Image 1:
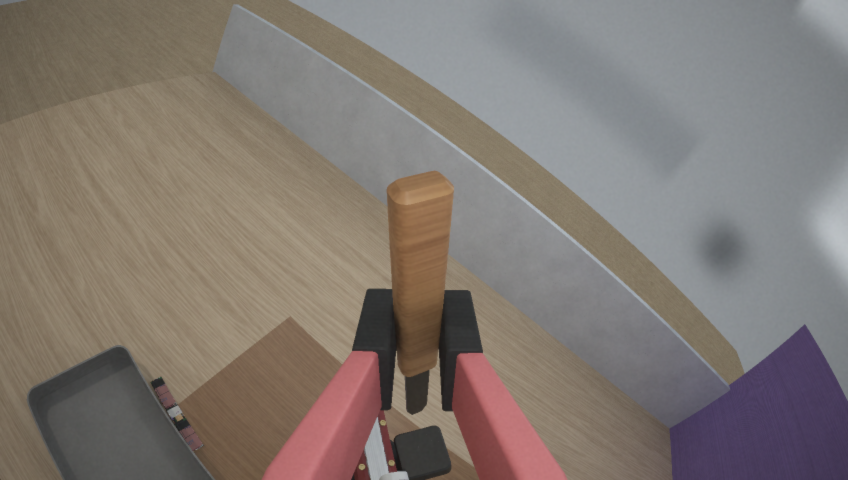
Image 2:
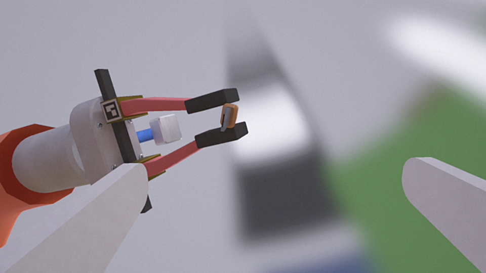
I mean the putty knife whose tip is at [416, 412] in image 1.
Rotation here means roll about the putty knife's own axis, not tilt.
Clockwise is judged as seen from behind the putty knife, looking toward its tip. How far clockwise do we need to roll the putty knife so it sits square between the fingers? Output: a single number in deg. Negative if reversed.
25
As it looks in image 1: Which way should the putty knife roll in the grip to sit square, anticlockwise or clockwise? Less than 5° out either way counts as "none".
clockwise
